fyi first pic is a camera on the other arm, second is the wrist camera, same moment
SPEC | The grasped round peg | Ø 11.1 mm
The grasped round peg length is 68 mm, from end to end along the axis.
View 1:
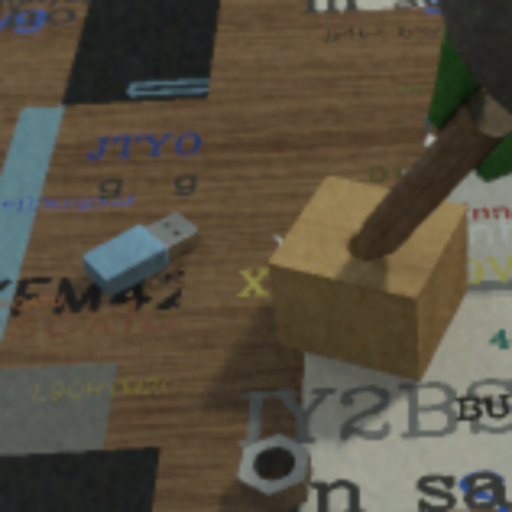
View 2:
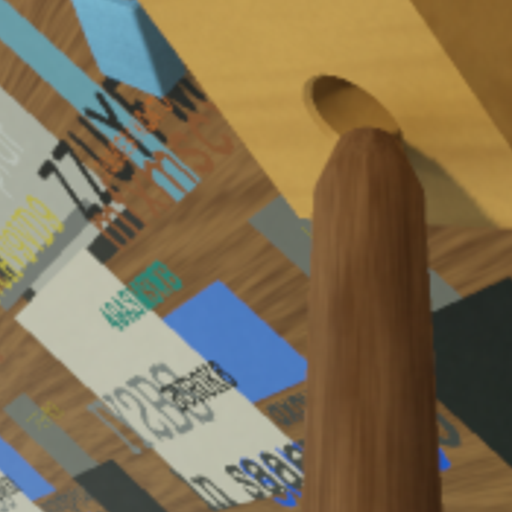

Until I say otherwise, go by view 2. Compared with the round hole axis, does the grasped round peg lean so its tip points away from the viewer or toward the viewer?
Away

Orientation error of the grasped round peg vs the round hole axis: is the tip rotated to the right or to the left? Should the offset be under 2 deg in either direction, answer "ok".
Left
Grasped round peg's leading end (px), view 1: (371, 245)
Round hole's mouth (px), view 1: (368, 243)
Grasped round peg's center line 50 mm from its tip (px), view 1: (454, 153)
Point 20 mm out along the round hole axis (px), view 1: (363, 182)
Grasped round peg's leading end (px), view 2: (368, 152)
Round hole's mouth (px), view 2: (352, 120)
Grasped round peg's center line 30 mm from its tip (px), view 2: (370, 393)
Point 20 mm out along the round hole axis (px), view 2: (244, 258)
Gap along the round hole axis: 2.1 mm
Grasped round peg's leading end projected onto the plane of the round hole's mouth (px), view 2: (378, 138)
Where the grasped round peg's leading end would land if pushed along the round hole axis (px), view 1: (371, 251)
